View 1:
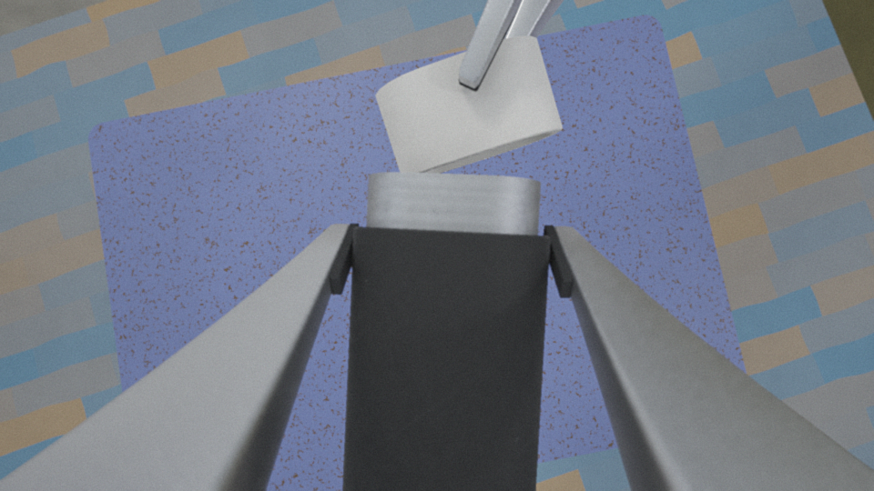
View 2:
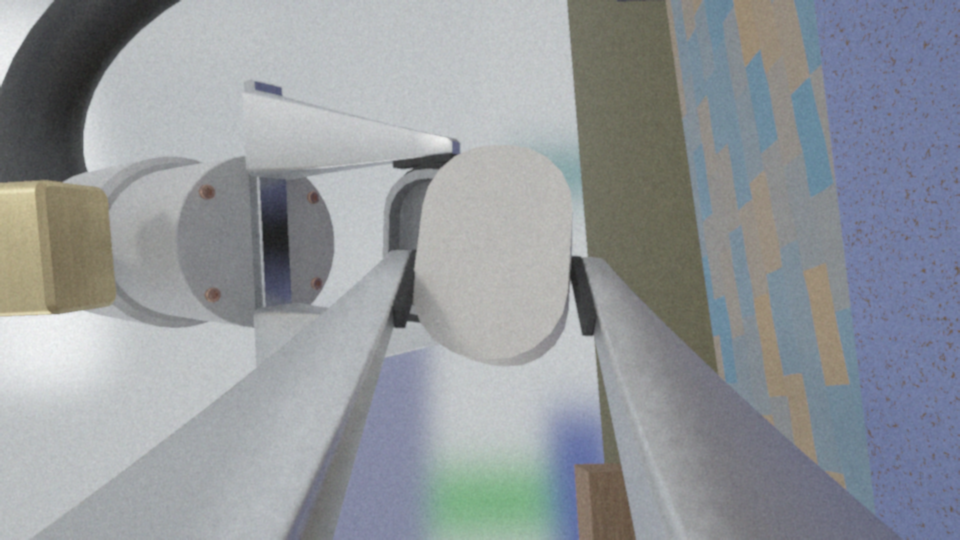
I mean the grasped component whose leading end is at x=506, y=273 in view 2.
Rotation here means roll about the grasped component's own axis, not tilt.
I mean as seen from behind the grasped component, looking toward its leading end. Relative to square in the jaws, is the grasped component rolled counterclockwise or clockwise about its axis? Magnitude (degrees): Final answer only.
Clockwise, 3.0°
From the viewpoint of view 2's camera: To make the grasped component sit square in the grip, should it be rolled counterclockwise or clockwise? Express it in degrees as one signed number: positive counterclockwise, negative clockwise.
3.0
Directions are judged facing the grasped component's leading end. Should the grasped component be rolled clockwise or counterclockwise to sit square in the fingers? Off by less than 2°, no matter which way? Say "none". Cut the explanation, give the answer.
Clockwise
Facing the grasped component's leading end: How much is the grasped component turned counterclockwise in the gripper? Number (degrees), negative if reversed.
3.0
